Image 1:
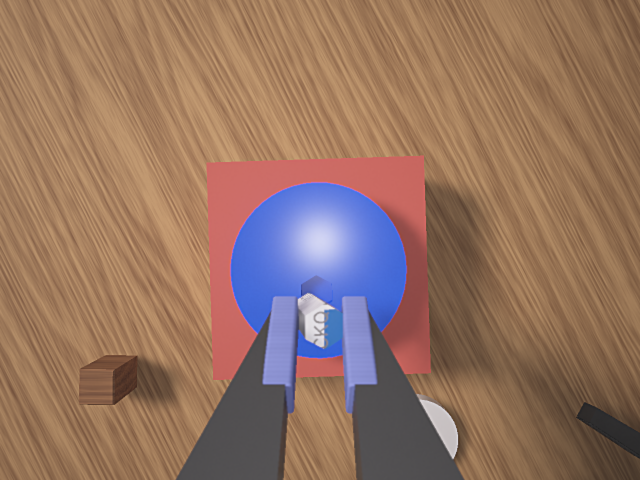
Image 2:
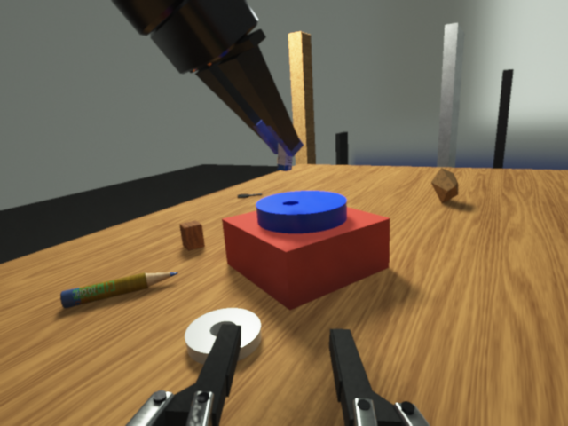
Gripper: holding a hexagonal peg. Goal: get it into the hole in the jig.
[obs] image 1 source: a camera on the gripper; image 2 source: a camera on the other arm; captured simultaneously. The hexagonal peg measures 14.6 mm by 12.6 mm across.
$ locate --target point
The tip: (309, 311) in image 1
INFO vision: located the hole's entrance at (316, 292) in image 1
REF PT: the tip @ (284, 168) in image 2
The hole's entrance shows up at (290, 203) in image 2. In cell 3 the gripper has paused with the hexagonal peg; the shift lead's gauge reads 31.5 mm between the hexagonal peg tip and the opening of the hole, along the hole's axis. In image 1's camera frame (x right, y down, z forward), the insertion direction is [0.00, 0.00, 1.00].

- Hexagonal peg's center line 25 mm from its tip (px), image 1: (323, 324)
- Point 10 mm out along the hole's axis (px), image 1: (316, 296)
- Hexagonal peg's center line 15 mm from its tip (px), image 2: (285, 152)
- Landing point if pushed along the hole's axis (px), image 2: (286, 203)
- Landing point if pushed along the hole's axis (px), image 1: (311, 298)
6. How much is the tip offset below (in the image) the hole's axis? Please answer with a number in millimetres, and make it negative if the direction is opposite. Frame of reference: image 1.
+2.8
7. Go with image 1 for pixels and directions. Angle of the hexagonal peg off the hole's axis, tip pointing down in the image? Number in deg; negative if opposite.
0
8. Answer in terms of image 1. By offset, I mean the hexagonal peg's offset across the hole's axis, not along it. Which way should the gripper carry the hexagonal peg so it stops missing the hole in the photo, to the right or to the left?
It should carry it to the right.
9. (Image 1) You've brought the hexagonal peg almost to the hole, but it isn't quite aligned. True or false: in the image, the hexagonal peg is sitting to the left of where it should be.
True
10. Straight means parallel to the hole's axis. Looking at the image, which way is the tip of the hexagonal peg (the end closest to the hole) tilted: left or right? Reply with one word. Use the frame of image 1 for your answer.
left
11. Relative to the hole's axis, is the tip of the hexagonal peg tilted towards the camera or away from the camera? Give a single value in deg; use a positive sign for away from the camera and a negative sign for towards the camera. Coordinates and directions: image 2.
+10
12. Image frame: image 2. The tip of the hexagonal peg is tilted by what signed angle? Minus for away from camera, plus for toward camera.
-10°
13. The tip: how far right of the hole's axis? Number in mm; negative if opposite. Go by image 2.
-3.7
